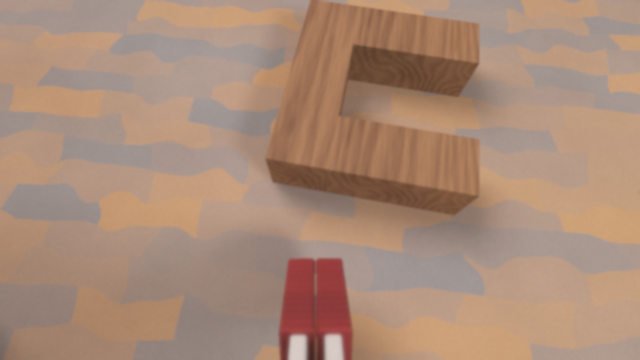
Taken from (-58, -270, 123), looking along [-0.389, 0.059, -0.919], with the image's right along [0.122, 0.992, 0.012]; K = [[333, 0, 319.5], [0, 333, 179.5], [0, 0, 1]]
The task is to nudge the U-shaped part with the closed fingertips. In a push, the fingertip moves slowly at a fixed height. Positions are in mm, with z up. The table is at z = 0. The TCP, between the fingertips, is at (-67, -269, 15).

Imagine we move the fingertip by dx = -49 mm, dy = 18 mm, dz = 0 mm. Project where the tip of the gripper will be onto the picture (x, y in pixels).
(348, 143)

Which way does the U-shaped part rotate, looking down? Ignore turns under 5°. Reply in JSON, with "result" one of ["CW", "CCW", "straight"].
{"result": "straight"}

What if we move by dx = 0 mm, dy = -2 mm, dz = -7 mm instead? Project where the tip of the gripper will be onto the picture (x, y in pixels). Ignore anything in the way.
(308, 291)

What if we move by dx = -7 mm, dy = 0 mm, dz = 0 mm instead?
(313, 266)

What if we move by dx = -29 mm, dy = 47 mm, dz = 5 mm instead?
(444, 180)
